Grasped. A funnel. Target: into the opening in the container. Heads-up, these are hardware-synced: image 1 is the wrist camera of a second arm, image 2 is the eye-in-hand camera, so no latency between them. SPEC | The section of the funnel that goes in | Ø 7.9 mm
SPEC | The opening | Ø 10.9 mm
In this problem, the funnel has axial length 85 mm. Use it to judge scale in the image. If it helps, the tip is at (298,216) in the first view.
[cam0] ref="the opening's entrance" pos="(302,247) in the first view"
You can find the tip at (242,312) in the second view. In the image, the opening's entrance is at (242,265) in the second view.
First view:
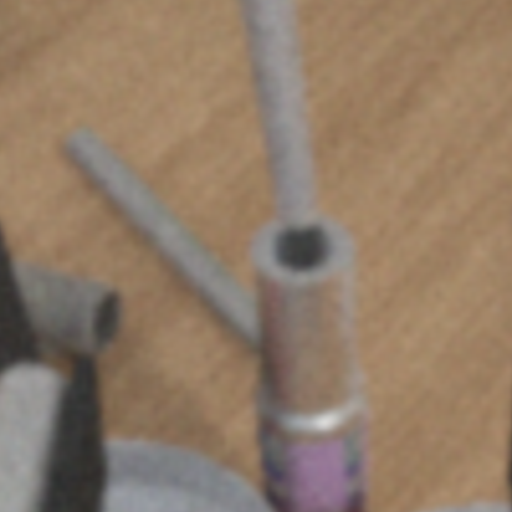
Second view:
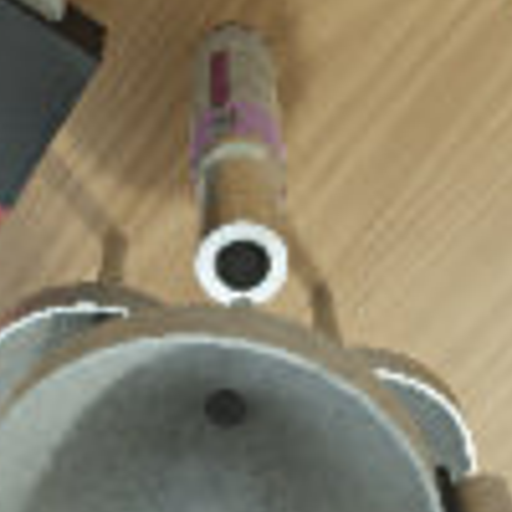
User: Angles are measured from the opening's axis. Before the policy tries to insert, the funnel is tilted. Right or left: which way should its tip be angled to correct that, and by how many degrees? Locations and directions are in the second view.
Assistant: Left, 4 degrees

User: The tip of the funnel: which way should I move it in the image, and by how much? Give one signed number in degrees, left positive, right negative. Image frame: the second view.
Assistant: 4°

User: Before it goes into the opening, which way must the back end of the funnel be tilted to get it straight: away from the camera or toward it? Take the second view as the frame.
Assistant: The back end must be tilted 10° away from the camera.

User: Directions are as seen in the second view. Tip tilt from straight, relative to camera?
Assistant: 10° away from the camera.

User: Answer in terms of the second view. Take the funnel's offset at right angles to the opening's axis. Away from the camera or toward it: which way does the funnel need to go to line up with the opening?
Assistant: toward

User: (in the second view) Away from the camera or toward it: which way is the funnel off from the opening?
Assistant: away
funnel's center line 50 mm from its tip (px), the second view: (221,434)
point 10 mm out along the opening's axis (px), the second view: (243,292)
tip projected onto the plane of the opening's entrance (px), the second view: (241,285)
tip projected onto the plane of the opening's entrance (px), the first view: (301,265)
